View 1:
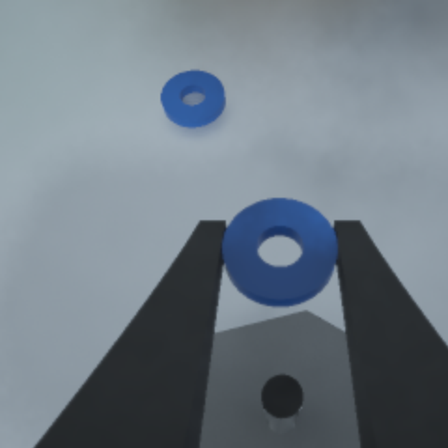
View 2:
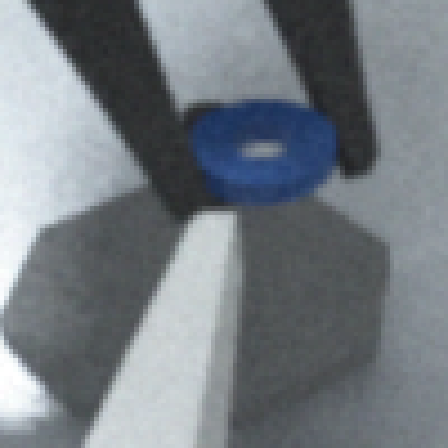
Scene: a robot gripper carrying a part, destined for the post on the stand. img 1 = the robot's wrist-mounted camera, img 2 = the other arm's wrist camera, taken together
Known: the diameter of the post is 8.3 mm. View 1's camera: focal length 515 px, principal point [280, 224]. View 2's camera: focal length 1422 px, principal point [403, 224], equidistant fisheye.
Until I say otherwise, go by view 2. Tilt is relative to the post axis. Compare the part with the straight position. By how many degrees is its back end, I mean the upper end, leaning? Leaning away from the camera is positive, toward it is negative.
-6°
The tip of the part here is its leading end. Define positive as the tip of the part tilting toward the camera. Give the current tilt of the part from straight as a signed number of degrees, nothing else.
-6
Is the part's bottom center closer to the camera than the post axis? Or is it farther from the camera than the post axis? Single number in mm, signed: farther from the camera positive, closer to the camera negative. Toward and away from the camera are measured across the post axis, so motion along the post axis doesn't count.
-26.4
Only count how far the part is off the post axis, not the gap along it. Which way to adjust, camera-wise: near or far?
Far.
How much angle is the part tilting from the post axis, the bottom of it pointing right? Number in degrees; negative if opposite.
-1
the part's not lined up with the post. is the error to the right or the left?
to the right
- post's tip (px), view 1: [282, 396]
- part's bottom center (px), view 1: [279, 255]
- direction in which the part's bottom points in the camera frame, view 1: [-0.01, 0.52, 0.85]
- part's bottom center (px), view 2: [263, 161]
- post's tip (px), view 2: [205, 111]
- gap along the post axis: 4.8 mm
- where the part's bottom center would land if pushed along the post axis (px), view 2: [264, 186]
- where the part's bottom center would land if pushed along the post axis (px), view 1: [279, 263]
